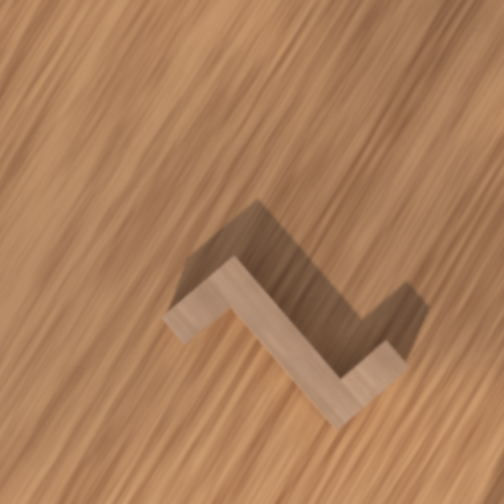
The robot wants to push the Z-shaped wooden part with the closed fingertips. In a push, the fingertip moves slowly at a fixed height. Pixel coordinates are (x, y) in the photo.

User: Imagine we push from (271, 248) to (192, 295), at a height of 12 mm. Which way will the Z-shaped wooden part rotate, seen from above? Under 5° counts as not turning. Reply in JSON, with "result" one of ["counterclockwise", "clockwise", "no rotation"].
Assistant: {"result": "counterclockwise"}
